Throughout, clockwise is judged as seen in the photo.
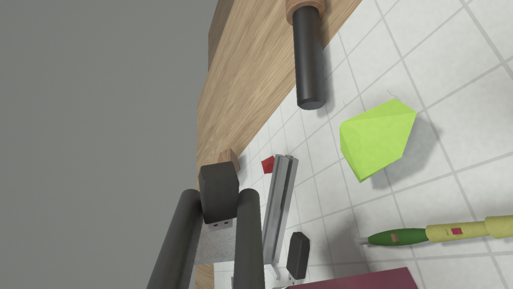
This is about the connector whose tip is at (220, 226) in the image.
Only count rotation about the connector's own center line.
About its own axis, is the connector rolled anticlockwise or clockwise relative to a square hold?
Anticlockwise
